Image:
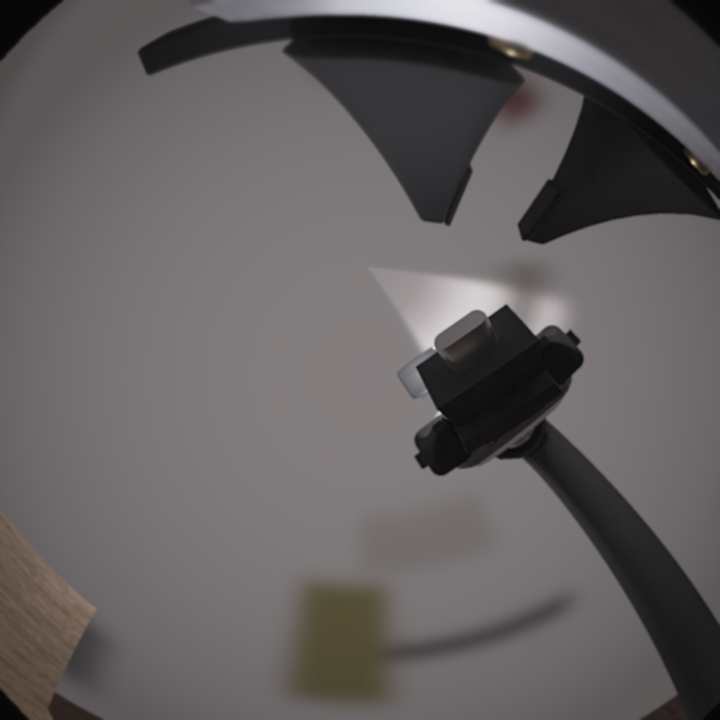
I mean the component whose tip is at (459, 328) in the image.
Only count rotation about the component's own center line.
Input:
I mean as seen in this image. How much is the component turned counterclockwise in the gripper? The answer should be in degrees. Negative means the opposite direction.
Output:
-5
